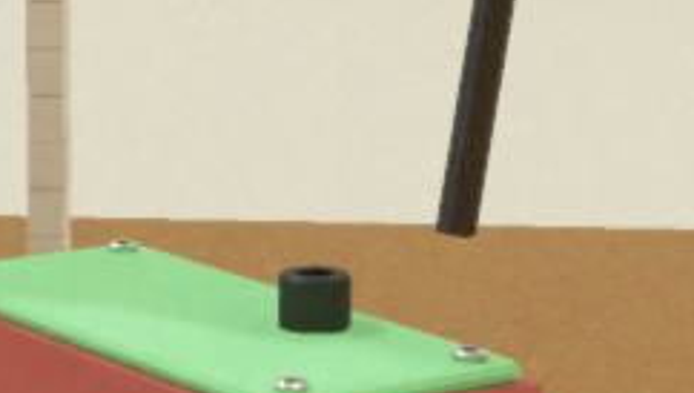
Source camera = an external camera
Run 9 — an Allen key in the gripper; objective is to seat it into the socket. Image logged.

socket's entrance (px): x=314, y=272
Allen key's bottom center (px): x=455, y=234
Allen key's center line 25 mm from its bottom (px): x=486, y=44
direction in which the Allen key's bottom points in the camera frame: [-0.14, 0.98, 0.12]
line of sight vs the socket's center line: 77.7°
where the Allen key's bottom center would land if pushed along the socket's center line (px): x=453, y=300
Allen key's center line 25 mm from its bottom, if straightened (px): x=459, y=43
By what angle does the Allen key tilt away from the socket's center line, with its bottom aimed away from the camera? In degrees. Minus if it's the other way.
-4.0
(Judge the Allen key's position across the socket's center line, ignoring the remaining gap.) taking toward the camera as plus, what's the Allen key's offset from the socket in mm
+15 mm
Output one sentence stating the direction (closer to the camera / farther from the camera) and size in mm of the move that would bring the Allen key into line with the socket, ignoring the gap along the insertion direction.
Move it 15 mm farther from the camera.
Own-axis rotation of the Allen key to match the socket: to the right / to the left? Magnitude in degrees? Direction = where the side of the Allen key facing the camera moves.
Can't tell exactly from this view: probably between 27.0° left and 5.0° right. I'd look again from closer, or from another side.
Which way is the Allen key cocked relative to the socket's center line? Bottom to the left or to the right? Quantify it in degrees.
left, 8.1°
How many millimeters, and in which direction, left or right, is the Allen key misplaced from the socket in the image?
19 mm, right
